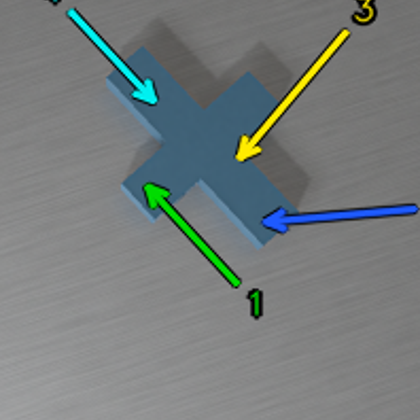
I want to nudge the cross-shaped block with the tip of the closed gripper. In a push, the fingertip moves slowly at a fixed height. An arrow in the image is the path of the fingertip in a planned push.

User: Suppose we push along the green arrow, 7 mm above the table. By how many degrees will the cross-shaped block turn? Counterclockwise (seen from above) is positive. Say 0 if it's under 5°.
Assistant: -29
